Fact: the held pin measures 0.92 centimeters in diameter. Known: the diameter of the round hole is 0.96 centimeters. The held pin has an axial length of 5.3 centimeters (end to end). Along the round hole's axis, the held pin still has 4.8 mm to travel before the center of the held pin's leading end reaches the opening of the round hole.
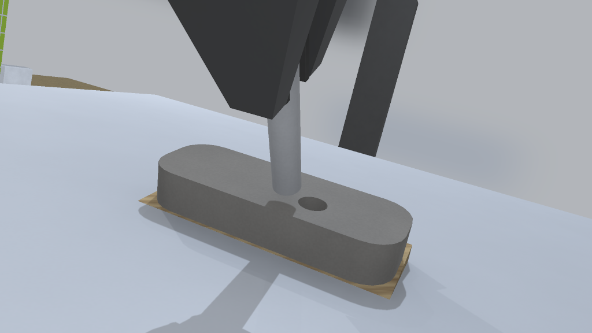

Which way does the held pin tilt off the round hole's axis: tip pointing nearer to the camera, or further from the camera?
further

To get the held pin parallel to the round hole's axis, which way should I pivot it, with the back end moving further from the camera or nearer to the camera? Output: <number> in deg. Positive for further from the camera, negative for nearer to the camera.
20.5

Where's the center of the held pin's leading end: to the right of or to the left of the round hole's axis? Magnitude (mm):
9 mm left

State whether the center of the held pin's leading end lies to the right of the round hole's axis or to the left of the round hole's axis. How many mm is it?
9 mm left

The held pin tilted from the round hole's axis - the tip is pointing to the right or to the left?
right

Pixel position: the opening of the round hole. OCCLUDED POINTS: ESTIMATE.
[312, 203]

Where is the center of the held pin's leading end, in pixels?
[286, 185]

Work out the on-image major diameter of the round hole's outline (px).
30

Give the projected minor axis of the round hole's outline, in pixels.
13

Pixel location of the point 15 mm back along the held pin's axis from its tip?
[285, 148]

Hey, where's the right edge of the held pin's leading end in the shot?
[301, 186]

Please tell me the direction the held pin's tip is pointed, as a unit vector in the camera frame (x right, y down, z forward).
[0.02, 0.74, 0.67]

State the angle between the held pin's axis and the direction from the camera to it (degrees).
45.5

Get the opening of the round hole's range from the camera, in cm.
14.7 cm

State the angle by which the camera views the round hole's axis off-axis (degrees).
63.5

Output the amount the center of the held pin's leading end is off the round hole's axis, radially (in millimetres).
9
